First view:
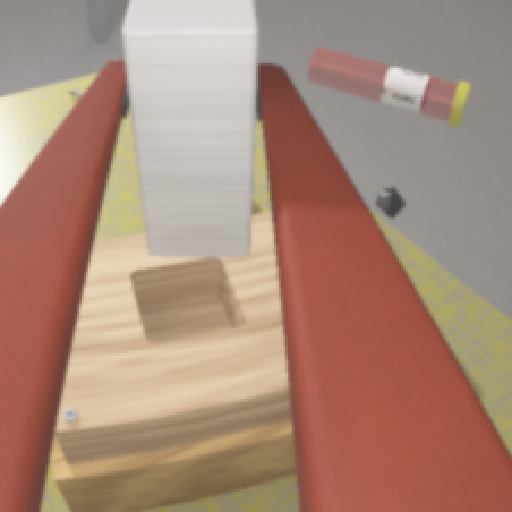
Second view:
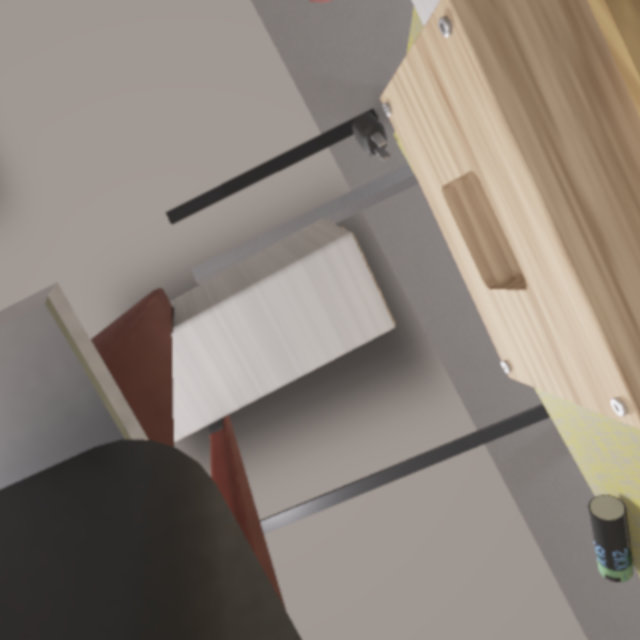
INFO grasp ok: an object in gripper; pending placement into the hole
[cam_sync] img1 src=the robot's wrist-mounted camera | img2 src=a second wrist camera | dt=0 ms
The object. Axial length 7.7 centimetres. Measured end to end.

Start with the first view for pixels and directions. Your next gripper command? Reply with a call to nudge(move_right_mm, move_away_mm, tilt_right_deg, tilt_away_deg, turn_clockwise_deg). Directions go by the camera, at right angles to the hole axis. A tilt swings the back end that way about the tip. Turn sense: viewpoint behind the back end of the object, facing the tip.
nudge(-4.6, -3.9, 2, 4, -16)
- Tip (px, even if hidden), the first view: (200, 221)
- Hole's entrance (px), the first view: (186, 297)
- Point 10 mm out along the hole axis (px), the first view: (185, 279)
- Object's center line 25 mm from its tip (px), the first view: (197, 163)
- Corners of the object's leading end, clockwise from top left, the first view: (157, 189), (244, 189), (248, 256), (150, 256)
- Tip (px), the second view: (358, 269)
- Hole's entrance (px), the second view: (480, 234)
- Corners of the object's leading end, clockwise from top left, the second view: (324, 218), (353, 233), (396, 325), (362, 299)
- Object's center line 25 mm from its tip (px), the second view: (282, 310)
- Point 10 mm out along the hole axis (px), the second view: (446, 250)
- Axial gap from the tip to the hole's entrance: 34 mm
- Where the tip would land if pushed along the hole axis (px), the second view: (469, 217)
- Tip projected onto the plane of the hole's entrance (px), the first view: (199, 289)
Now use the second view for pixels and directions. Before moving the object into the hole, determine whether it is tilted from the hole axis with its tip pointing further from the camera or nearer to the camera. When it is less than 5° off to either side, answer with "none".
none
